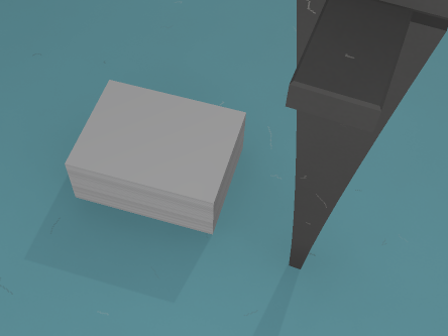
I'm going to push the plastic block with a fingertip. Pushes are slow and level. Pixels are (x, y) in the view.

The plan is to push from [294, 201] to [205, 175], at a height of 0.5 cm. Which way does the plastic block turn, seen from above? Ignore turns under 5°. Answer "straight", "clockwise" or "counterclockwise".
straight
